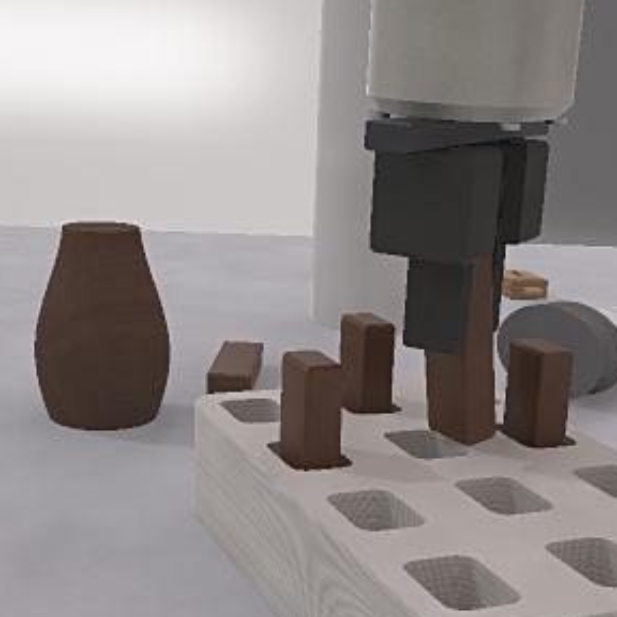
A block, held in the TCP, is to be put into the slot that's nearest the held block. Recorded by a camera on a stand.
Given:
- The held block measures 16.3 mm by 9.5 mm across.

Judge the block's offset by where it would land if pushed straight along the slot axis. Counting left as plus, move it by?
8.7 mm
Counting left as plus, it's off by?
-8.7 mm
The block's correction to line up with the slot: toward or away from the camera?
Toward
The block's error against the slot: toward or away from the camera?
Away
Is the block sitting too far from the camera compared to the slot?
Yes
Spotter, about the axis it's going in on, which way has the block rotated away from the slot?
Counterclockwise
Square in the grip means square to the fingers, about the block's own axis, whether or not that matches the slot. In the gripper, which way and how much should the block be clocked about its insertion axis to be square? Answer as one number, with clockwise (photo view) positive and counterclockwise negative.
-29°
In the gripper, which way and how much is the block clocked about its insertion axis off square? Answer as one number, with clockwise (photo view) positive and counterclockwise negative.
29°
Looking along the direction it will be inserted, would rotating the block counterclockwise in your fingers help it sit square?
Yes
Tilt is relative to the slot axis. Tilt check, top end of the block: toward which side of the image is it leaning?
Left
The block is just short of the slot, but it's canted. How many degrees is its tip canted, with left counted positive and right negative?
-6°
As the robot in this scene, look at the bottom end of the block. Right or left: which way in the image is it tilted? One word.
right
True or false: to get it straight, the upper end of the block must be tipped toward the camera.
False
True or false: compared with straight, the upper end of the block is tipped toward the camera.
True
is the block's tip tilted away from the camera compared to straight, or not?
yes
